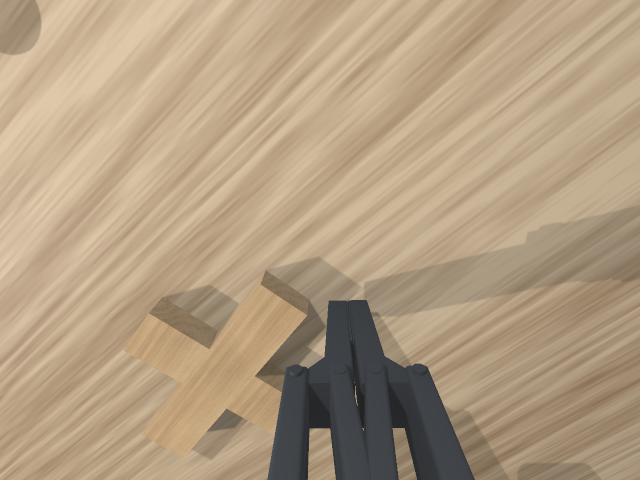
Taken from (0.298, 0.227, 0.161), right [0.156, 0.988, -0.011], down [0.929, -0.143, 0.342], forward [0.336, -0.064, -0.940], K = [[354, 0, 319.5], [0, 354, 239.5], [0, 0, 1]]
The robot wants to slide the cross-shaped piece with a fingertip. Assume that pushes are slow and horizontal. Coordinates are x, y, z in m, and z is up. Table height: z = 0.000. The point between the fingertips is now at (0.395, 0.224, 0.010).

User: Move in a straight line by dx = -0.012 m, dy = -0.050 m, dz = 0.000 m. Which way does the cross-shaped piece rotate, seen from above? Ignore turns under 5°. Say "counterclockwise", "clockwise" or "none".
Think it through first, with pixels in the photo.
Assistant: The push goes from (347, 318) to (243, 309).
In the photo, it goes mostly left.
The center of mass is at (222, 369). Projected to the push's height, it's at (221, 373).
The push's line passes above the center of mass.
Pushing left, above the center of mass, turns it counterclockwise.
Answer: counterclockwise
